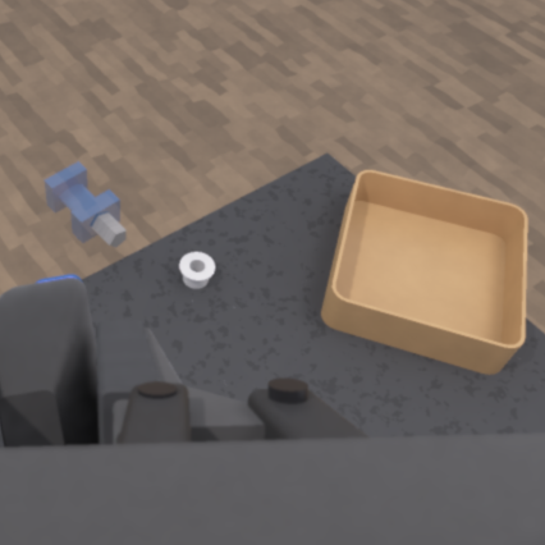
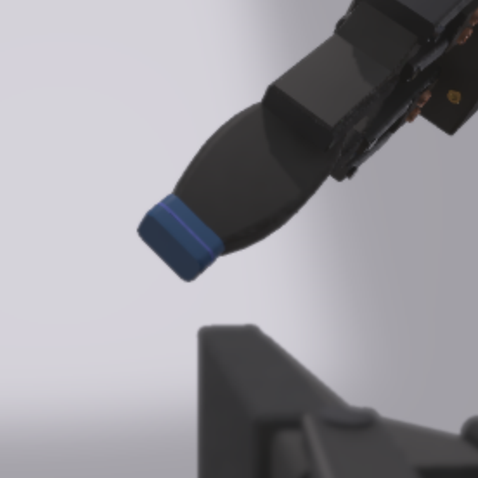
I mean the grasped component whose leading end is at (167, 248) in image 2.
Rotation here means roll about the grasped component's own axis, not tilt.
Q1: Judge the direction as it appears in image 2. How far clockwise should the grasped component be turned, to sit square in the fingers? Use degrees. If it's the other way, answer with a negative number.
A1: -9
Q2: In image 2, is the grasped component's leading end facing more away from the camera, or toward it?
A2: Toward
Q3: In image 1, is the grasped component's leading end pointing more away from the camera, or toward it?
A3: Away
